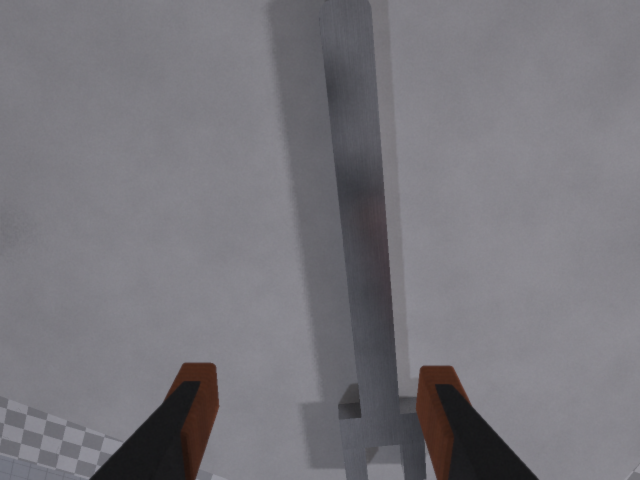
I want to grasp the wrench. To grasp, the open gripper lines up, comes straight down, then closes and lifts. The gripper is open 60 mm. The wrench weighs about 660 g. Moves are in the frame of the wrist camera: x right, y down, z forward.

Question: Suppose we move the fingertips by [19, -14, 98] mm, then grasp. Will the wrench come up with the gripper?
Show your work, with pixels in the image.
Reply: Open fingertips: [297, 296] and [410, 297]
Their height above the table: 6 mm
Way in: clear.
The fingers overlap it by 7 mm from their tips.
Width at the pads: 23 mm
Once gripped, the pads press on it about 5° from head-on.
Weight: about 660 g
Center of mass: [370, 302], 4 mm horizontally from the middle of where it's gripped
The pads can hold that.
Answer: Yes.
